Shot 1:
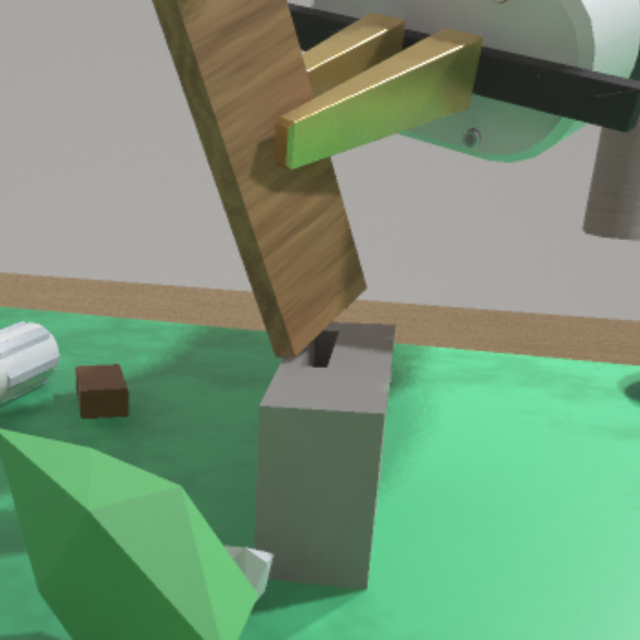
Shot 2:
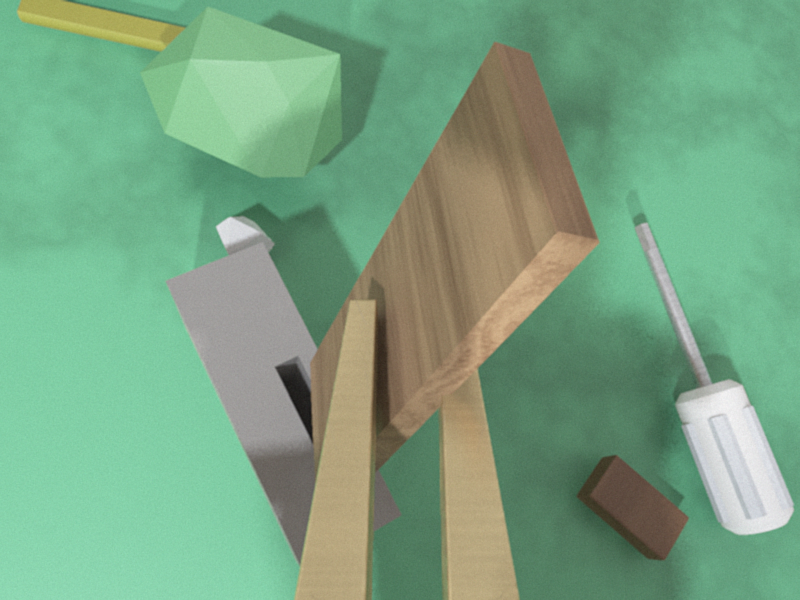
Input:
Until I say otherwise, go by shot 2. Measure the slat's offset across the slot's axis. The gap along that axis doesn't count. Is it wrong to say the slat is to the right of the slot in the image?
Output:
No
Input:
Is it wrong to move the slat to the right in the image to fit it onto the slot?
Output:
Yes
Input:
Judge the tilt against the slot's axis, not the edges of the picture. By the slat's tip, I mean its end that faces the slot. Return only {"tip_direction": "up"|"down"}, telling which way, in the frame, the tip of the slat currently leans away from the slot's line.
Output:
{"tip_direction": "down"}
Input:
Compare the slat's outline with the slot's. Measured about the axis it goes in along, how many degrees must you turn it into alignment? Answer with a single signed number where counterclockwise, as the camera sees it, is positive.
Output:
+27.0 degrees
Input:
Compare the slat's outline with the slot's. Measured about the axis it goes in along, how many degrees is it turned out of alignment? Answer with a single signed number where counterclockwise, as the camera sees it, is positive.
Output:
-27.0 degrees
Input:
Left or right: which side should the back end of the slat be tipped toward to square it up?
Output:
Left
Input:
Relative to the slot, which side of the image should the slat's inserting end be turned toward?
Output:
Right
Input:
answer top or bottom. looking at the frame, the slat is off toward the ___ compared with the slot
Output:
bottom
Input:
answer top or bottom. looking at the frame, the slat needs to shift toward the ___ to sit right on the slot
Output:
top
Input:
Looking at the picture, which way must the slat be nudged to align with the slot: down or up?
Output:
Up
